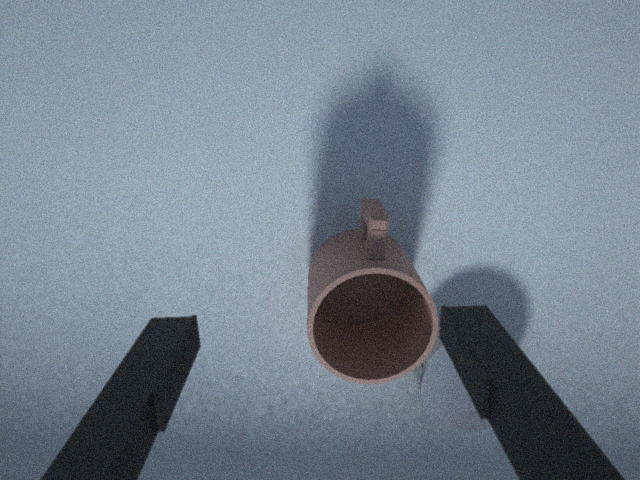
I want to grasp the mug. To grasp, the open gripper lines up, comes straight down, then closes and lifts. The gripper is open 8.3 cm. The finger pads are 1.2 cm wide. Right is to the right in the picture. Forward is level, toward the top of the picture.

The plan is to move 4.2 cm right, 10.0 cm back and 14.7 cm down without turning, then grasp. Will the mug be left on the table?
Yes
